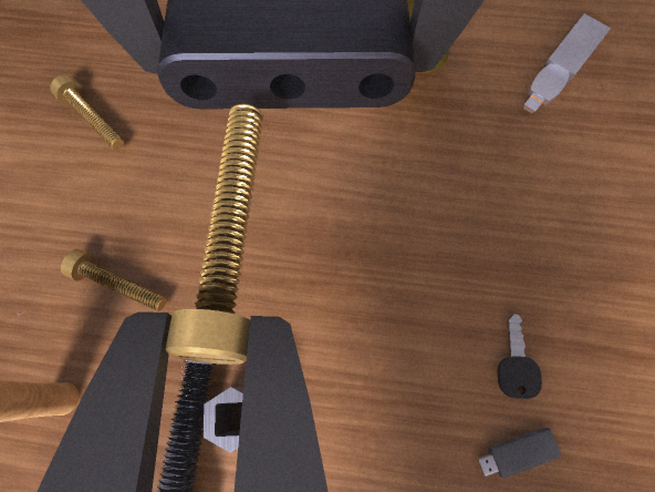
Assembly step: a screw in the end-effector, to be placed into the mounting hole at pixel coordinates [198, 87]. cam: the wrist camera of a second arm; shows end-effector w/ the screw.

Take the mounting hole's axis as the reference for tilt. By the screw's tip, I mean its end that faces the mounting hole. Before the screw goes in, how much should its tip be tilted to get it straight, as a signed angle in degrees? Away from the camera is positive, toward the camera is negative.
+2°
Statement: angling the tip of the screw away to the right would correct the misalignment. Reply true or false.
false
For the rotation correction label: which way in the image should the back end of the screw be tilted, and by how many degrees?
Right, 5°
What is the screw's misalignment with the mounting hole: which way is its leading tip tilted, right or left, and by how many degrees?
Right, 5 degrees
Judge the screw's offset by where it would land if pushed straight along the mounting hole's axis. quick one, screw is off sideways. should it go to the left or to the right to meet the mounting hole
to the left
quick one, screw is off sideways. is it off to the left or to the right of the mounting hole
to the right
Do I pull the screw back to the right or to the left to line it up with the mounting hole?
left
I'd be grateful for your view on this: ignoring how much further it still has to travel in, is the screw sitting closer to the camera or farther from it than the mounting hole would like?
closer
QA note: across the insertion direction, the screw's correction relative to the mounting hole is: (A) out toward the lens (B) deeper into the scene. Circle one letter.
B
